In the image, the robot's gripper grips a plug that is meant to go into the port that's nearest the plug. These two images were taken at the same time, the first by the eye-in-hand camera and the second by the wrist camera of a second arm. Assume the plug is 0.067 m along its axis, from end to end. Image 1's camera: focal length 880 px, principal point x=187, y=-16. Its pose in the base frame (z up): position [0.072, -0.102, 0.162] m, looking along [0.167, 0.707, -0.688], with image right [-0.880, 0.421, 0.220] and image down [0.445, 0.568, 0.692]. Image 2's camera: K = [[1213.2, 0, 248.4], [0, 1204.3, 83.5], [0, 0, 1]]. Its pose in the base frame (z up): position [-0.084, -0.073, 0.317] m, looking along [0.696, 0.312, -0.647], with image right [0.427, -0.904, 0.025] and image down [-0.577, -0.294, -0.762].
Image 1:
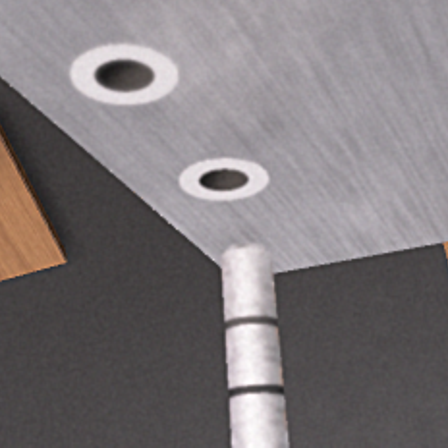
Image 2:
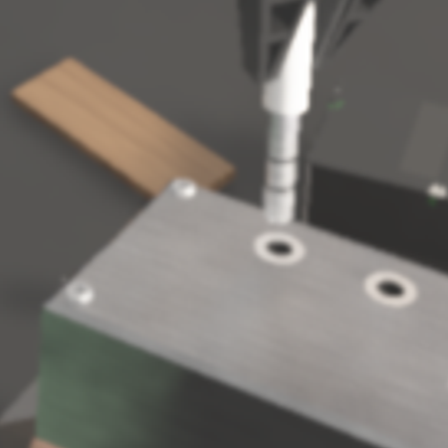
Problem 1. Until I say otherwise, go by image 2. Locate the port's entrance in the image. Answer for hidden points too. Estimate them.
x=279, y=248
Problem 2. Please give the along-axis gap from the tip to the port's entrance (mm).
10
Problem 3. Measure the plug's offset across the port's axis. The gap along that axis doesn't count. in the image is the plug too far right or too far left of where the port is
too far left
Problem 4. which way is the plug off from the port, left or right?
left
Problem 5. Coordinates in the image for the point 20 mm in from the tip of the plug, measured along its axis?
x=282, y=143
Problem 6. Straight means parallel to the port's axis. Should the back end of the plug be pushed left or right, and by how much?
Right, 5°
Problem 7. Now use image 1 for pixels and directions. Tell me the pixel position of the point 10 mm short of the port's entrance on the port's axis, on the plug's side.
x=226, y=251
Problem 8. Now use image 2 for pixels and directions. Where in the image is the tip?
x=277, y=218
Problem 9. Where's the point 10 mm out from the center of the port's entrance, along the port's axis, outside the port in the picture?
x=285, y=214
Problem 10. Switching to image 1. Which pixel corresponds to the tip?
x=245, y=248
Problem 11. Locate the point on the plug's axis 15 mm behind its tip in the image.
x=255, y=375
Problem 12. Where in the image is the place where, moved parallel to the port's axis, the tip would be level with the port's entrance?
x=241, y=179
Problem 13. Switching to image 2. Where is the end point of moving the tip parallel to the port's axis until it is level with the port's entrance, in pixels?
x=272, y=251
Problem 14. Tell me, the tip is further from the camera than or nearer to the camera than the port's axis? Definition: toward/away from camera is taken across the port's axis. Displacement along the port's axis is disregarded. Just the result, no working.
nearer
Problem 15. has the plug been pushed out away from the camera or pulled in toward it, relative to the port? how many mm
pulled in toward the camera, 2 mm
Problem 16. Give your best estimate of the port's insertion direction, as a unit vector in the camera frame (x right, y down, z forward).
[-0.12, 0.87, 0.47]
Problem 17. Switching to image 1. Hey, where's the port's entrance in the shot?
x=223, y=180
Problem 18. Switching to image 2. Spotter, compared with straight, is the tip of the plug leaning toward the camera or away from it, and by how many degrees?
Toward the camera, 3°
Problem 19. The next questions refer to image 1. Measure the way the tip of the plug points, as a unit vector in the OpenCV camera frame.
[-0.04, -0.83, 0.56]
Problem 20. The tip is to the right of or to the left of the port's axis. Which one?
right
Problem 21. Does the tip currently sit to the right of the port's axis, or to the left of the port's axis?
right
